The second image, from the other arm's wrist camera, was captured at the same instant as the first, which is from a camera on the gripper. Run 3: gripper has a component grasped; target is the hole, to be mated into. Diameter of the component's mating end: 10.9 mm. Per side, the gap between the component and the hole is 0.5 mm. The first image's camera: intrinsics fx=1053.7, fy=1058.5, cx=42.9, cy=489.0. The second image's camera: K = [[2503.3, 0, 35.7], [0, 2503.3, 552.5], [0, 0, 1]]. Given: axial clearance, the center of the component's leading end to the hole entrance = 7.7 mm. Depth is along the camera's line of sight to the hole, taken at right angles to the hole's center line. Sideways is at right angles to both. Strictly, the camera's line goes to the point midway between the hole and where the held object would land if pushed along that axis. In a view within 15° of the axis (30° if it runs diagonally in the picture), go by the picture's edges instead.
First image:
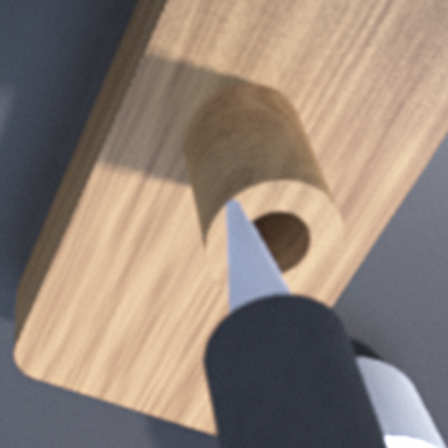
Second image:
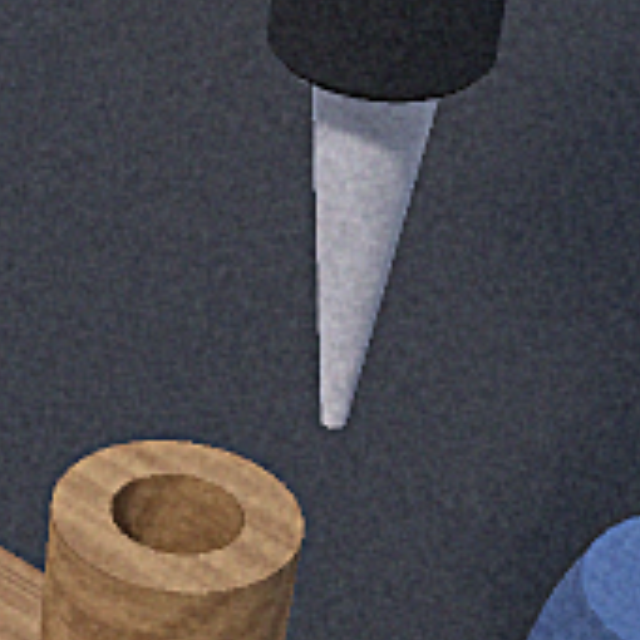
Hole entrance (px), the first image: (274, 244)
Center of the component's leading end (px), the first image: (233, 206)
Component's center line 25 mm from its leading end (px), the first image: (259, 301)
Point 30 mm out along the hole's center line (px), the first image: (307, 351)
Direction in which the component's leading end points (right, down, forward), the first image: [-0.02, -0.70, 0.71]
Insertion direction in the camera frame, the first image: [0.00, -0.68, 0.74]
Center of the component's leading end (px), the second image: (333, 420)
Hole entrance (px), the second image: (177, 513)
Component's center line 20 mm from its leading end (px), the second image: (358, 223)
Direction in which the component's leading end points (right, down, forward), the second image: [-0.03, 0.79, 0.61]
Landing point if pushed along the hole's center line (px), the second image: (321, 490)
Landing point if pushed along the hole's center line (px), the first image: (226, 182)
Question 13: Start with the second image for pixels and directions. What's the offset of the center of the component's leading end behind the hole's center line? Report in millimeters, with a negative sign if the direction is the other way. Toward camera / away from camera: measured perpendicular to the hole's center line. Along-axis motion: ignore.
7
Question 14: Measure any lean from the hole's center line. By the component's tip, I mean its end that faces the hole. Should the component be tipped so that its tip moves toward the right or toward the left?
Its tip should move toward the left.
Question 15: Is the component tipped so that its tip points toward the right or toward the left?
Its tip points toward the right.
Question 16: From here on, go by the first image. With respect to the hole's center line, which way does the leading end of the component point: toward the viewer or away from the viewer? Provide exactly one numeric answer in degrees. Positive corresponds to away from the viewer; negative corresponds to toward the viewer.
-2
